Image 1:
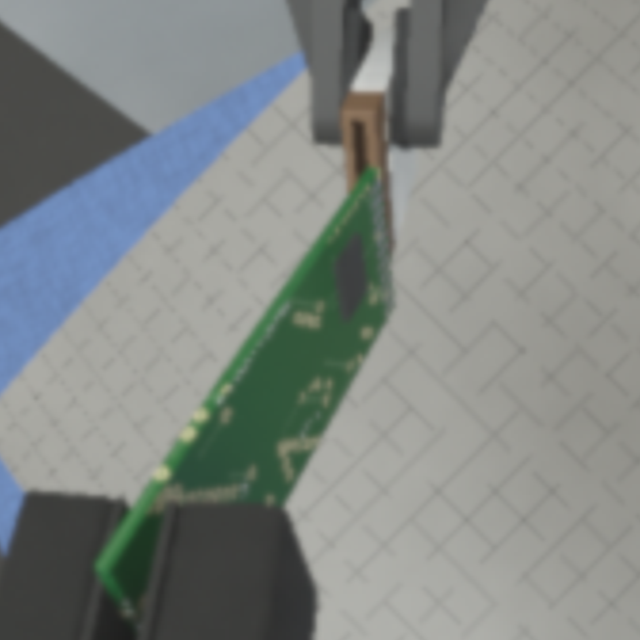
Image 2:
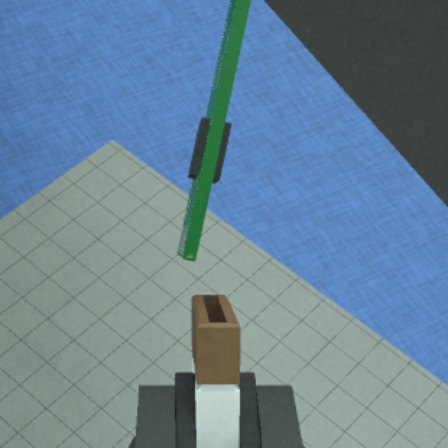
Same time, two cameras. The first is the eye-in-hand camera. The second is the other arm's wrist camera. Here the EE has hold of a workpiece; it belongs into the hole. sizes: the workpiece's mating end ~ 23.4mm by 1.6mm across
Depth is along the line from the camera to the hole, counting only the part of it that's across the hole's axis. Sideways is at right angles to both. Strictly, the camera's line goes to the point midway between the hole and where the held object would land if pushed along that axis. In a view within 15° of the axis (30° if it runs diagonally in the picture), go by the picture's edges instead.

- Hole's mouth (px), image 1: [364, 196]
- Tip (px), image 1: [383, 238]
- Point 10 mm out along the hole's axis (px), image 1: [350, 234]
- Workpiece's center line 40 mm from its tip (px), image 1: [252, 449]
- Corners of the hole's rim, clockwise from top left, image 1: [351, 120], [365, 121], [377, 266], [363, 265]
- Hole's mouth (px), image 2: [213, 307]
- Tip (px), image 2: [185, 257]
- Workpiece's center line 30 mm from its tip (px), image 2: [235, 21]
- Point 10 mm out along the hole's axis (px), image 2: [214, 228]
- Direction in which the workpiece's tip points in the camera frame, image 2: [-0.21, 0.97, 0.13]
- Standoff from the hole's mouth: 6 mm
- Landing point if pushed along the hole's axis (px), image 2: [185, 304]
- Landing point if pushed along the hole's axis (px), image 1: [390, 215]
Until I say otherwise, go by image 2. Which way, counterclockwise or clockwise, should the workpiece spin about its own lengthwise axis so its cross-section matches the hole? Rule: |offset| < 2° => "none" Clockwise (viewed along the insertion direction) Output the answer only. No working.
none
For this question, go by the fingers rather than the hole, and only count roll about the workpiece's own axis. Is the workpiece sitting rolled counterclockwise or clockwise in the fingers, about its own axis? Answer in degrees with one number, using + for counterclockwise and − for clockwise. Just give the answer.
1
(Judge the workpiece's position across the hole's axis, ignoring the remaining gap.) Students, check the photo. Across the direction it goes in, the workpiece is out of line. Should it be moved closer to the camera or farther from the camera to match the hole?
Closer
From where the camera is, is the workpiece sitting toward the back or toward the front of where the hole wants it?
back
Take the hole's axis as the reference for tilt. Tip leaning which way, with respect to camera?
Toward the camera.
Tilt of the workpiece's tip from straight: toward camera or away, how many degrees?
Toward, 4°
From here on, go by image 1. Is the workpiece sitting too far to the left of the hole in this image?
No
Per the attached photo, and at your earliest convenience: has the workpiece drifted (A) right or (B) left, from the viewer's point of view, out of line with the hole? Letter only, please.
A
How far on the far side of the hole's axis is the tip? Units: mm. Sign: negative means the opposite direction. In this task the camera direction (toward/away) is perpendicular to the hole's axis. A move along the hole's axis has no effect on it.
2
